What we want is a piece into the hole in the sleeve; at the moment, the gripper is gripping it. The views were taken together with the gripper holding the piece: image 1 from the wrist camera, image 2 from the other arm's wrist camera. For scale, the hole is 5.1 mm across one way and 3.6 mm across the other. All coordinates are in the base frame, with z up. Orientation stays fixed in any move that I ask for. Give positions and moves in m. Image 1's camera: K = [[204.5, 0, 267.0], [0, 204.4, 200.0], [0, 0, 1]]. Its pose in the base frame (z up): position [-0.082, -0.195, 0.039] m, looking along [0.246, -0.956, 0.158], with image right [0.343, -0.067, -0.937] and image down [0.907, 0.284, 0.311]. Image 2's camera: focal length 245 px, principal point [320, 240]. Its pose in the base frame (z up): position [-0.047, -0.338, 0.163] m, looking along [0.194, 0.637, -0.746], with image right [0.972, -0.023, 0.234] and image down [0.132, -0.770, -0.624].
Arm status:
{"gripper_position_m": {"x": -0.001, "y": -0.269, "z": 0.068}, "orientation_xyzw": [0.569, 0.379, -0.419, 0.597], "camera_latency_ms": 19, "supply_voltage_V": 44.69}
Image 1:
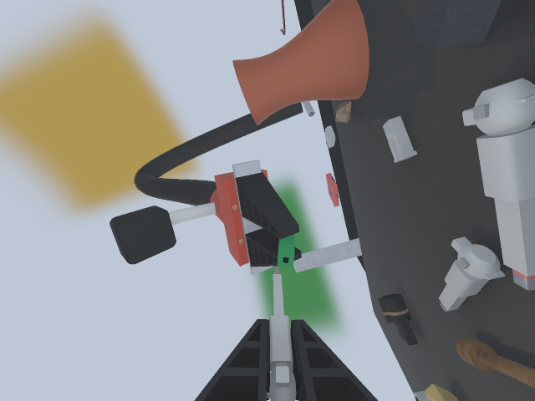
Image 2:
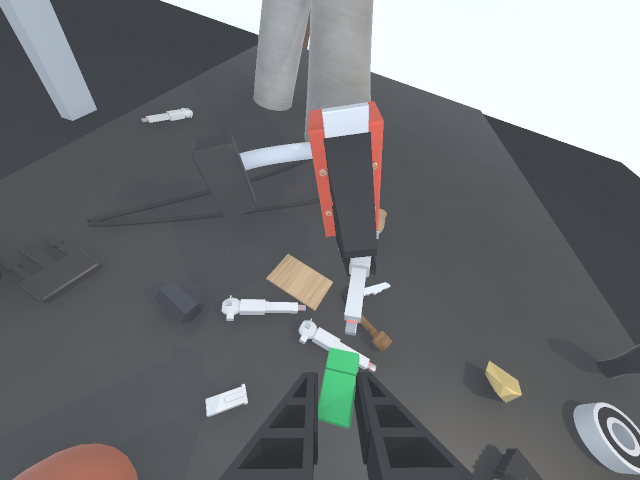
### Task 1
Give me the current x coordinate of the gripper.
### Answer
-0.001

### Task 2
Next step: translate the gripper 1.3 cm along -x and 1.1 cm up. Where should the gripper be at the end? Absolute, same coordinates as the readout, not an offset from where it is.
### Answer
{"x": -0.014, "y": -0.269, "z": 0.079}
